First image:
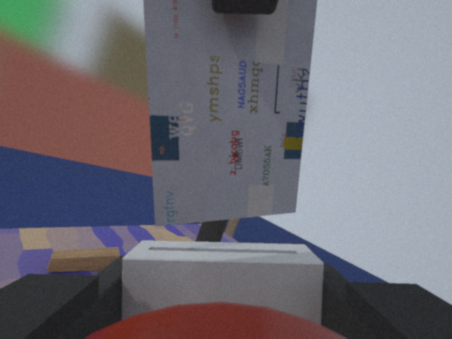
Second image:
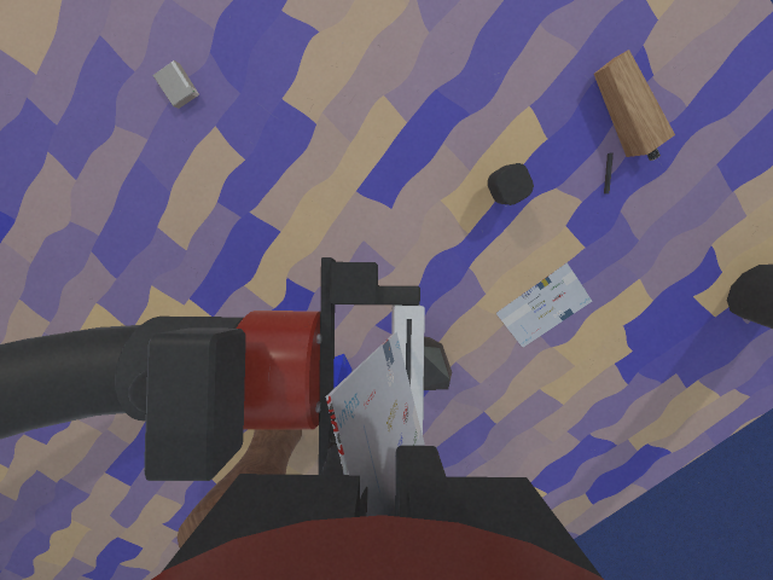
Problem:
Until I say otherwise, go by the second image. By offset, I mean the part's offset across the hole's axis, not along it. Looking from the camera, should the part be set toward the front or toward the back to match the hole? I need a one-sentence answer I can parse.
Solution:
It should be set toward the front.
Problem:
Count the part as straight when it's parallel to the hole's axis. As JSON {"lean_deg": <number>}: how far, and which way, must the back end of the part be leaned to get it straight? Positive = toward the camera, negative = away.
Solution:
{"lean_deg": -2.6}
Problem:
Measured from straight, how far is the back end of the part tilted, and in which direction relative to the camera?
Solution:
2.6°, toward the camera
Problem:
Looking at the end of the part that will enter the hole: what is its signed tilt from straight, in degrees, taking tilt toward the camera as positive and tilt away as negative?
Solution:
-2.6°
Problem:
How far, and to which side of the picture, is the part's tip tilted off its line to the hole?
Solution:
9.3° to the right
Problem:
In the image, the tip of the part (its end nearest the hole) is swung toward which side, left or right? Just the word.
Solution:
right
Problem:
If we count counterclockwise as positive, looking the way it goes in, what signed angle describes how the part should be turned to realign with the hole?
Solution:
-15.0°
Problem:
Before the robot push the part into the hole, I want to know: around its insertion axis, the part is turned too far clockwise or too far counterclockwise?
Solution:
Too far counterclockwise
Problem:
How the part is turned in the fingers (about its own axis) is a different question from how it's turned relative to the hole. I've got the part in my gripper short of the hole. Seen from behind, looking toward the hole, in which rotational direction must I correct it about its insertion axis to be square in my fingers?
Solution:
Clockwise
